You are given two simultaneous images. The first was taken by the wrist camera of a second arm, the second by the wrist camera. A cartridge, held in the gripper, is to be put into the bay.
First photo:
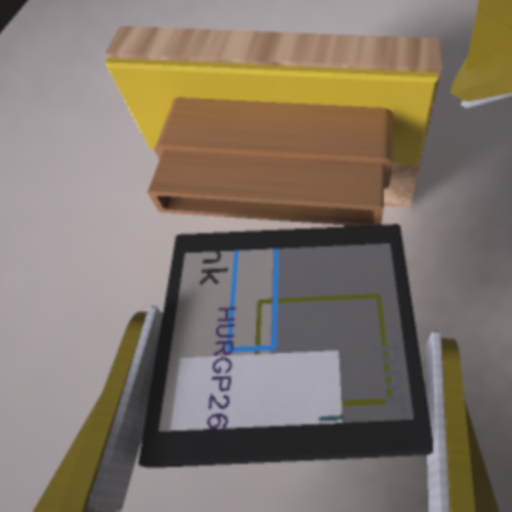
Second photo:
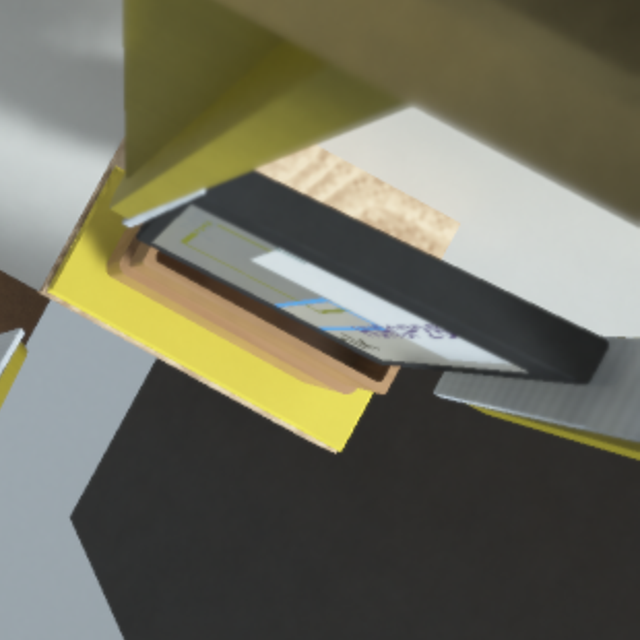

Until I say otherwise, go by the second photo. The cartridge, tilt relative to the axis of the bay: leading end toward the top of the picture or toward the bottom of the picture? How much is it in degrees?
3 degrees down
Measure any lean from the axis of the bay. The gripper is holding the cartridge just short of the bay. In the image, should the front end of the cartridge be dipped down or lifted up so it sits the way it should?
up
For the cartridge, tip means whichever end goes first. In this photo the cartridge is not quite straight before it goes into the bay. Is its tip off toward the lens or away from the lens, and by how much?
Away from the lens, 7°
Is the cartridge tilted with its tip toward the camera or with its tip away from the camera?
It's tilted 7° with its tip away from the camera.
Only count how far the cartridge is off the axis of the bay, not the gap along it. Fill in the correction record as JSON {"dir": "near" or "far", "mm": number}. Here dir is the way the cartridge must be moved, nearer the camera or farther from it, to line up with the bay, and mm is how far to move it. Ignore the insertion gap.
{"dir": "far", "mm": 5.0}
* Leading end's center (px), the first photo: (288, 234)
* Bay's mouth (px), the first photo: (265, 209)
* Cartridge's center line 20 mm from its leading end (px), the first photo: (288, 322)
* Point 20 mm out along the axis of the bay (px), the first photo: (249, 292)
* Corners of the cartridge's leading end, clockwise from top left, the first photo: (174, 233), (400, 222), (398, 235), (181, 245)
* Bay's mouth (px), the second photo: (274, 307)
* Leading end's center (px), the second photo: (262, 286)
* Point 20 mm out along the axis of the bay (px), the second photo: (331, 310)
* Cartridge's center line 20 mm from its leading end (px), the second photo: (304, 277)
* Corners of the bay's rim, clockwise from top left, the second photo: (169, 230), (397, 355), (381, 384), (153, 260)
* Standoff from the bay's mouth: 5.3 mm
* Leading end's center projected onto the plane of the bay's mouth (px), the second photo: (250, 286)
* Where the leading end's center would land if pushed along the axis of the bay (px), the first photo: (291, 214)
